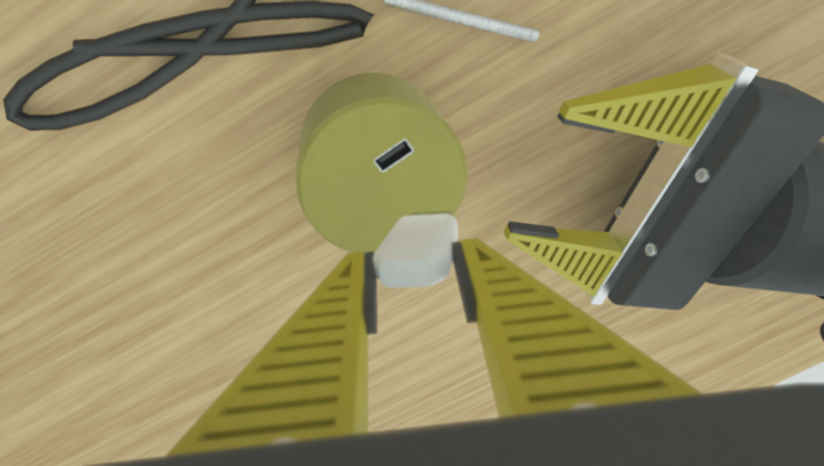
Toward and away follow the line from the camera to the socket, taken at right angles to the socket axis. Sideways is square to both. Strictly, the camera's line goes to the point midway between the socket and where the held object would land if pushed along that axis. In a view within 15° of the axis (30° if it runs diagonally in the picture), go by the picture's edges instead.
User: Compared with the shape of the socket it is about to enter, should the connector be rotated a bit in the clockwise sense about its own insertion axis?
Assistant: No
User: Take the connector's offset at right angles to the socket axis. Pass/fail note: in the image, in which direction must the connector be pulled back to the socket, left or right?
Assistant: Left
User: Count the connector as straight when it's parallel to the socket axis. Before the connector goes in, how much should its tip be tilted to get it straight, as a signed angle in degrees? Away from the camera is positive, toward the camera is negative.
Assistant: -19°
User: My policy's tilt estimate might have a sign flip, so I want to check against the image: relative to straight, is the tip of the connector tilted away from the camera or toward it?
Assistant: The tip is tilted away from the camera.
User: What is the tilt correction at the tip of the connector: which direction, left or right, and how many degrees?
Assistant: Left, 11°
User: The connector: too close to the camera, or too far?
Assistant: Too far
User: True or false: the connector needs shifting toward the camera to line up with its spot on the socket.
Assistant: True
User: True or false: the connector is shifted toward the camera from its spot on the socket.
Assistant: False
